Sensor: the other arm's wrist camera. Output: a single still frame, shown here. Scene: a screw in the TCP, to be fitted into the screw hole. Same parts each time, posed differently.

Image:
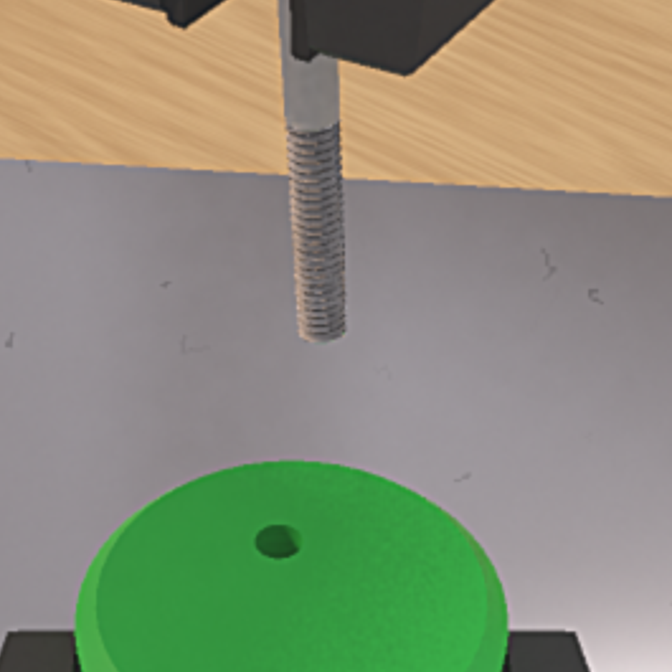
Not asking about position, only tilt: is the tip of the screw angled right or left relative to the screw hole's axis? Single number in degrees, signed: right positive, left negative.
4
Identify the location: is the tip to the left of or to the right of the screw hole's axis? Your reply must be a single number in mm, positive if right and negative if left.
3
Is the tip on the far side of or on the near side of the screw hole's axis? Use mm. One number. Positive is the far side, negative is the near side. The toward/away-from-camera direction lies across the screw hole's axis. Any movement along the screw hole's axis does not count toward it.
1
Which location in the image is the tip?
[322, 331]

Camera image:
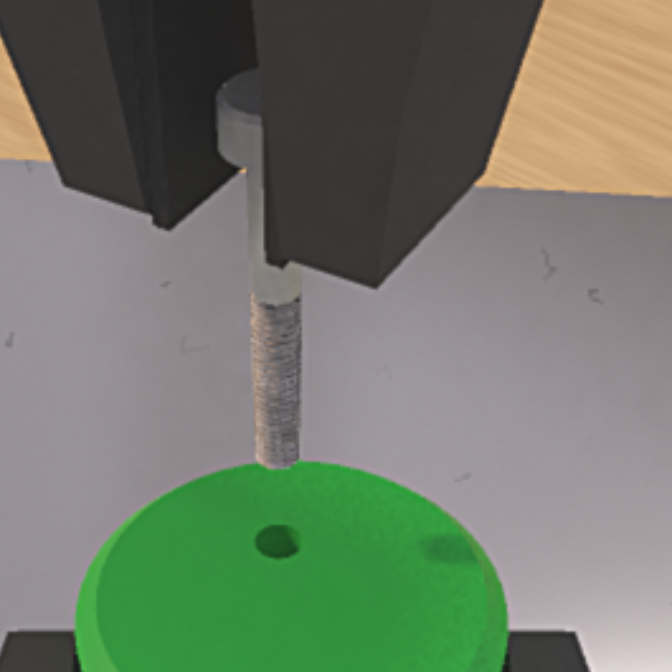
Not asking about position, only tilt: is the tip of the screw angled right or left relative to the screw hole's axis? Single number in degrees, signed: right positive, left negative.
0
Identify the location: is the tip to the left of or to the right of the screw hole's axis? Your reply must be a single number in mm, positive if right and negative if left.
0
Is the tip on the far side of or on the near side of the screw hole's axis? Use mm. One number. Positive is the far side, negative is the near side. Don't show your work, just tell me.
0
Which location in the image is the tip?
[277, 455]

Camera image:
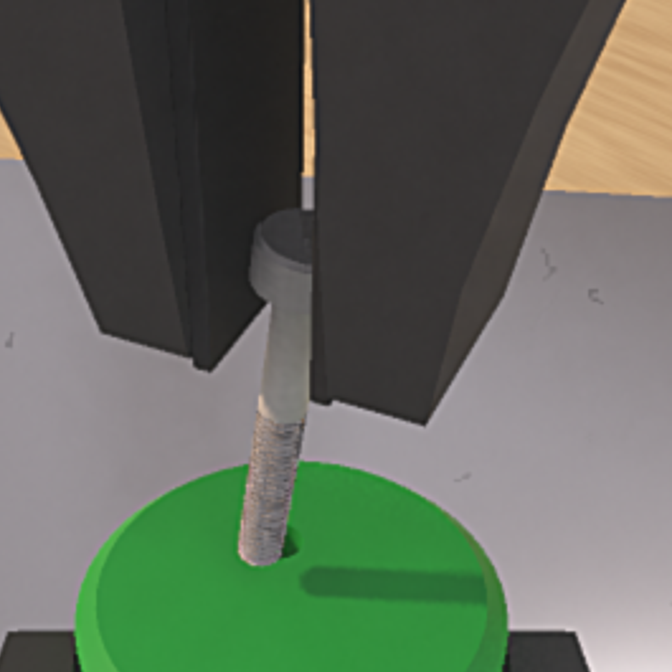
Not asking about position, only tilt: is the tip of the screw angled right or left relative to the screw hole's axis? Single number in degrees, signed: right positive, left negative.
-8
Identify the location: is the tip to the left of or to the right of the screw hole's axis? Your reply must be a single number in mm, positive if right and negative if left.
-1
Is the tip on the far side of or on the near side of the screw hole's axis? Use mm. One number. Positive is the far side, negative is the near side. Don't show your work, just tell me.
-4
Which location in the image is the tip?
[259, 551]

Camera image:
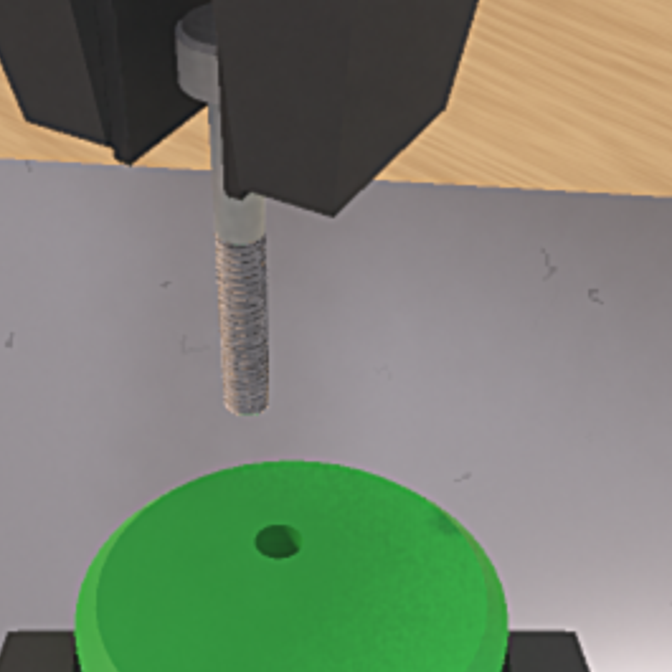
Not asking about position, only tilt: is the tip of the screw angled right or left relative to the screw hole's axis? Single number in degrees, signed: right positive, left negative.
0
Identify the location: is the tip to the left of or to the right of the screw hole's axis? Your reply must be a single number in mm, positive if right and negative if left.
-2
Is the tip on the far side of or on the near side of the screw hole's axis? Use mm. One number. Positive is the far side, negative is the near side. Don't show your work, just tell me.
3
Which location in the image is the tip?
[246, 402]

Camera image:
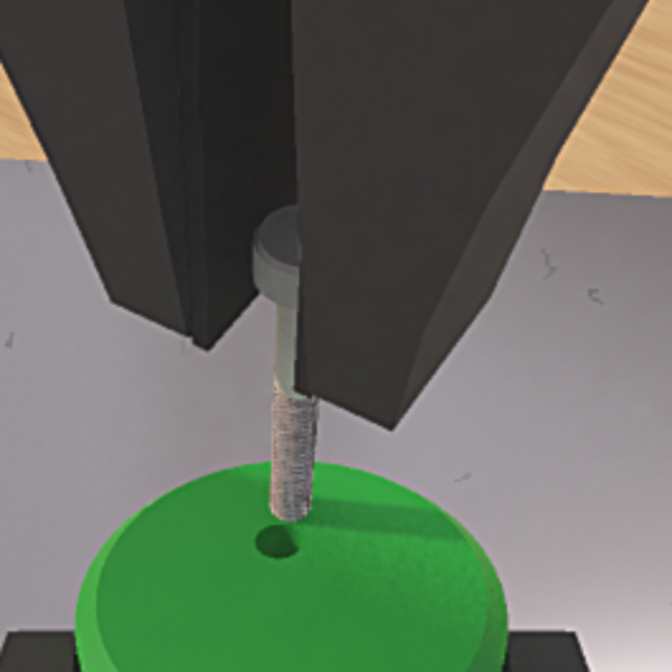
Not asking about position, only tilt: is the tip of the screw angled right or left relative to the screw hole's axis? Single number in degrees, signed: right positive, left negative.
-2
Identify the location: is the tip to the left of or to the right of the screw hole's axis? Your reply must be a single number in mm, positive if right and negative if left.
1
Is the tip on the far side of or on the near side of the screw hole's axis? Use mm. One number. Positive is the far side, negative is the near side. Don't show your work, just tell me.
3
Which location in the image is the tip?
[290, 505]

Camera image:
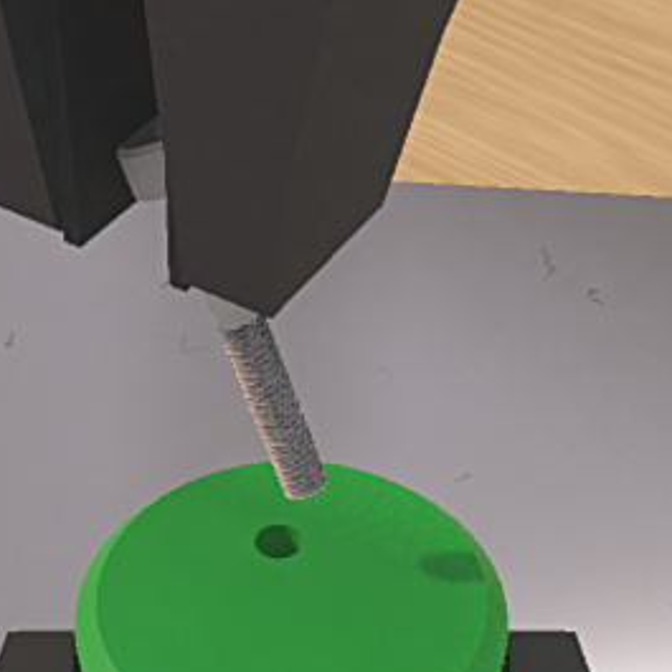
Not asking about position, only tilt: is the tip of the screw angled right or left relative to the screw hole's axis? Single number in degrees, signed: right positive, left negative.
19
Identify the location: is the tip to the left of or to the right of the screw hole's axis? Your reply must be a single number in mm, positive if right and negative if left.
2
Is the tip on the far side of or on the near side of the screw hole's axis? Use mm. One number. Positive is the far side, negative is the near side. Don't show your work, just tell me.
-2
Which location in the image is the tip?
[306, 486]

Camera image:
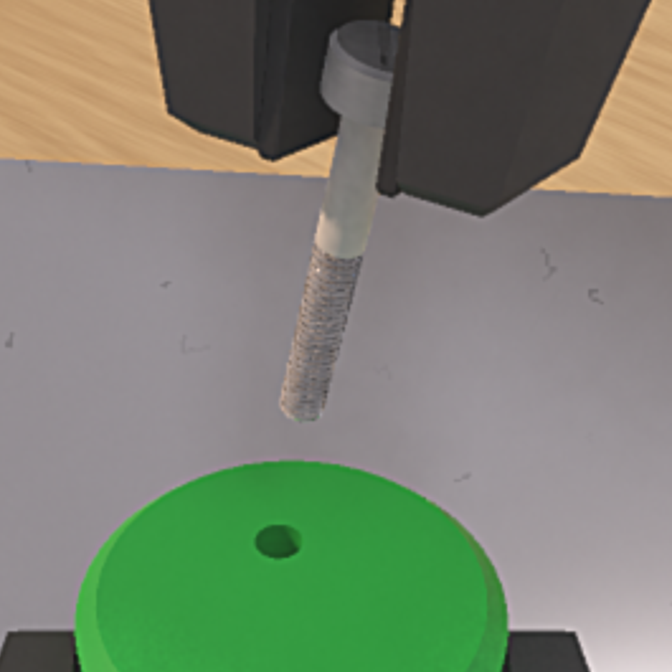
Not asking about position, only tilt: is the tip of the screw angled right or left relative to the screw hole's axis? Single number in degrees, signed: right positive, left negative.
-10
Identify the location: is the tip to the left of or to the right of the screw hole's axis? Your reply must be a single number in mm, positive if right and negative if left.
2
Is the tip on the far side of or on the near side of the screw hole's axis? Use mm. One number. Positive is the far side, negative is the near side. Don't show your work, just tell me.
3
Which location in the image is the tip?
[301, 407]

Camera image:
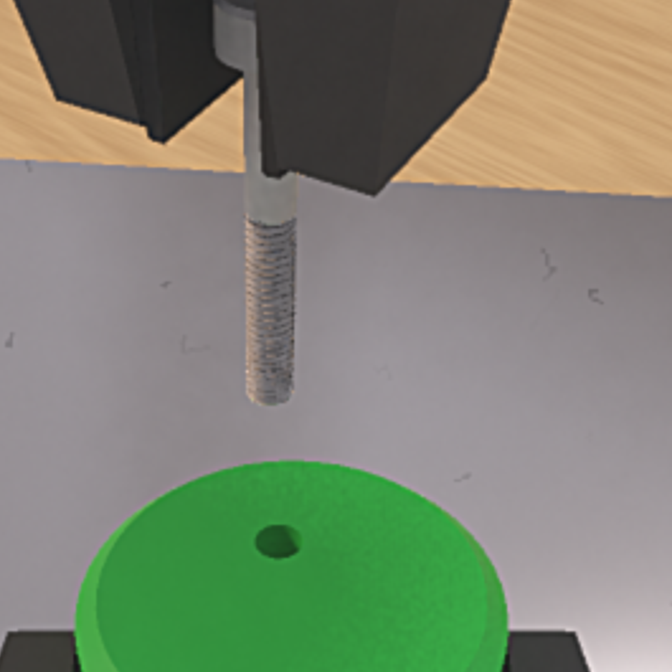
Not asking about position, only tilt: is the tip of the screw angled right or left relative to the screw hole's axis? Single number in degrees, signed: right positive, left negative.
-1
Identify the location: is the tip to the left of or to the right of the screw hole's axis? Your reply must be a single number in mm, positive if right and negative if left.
0
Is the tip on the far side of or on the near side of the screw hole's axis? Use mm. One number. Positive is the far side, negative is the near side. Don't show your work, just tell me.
2
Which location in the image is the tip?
[269, 393]
